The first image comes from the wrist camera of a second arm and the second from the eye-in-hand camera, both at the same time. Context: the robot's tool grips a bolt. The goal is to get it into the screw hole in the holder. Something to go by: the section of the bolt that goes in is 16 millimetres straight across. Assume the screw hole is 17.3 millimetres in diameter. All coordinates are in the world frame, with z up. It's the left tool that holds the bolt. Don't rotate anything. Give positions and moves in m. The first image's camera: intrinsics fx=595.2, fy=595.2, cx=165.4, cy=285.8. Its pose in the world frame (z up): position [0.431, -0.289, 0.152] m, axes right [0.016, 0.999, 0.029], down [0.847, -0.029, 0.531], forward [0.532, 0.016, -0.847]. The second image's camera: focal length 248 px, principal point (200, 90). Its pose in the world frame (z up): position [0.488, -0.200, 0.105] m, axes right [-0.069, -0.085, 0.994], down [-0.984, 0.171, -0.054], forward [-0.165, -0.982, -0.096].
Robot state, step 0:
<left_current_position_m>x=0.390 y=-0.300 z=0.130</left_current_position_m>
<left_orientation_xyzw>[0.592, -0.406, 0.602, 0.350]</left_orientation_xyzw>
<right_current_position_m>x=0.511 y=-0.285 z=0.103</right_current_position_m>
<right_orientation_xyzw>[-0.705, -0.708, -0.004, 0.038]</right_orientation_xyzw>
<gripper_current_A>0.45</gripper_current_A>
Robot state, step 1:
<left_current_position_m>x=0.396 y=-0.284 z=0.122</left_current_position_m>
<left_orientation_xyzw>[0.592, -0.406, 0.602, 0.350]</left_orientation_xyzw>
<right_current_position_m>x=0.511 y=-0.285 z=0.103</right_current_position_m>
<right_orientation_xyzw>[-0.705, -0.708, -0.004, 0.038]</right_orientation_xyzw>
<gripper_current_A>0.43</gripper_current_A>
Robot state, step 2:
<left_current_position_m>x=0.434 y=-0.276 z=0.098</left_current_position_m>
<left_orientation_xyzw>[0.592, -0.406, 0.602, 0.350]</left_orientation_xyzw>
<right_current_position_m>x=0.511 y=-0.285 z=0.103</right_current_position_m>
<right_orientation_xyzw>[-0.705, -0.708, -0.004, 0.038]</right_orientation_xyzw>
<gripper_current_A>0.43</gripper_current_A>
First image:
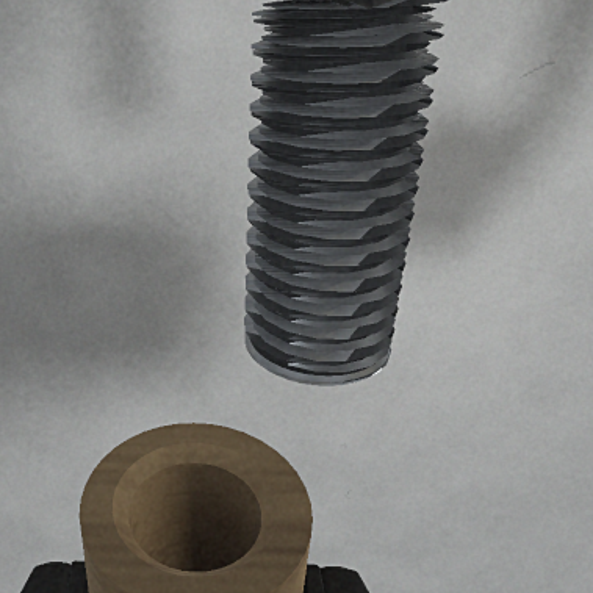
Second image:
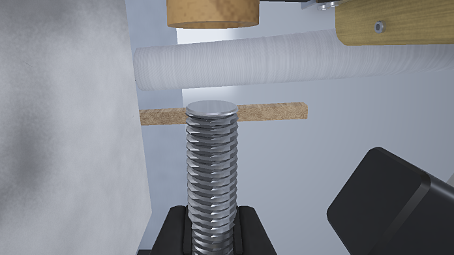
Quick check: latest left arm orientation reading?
[0.592, -0.406, 0.602, 0.350]

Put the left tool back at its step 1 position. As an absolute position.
x=0.396 y=-0.284 z=0.122
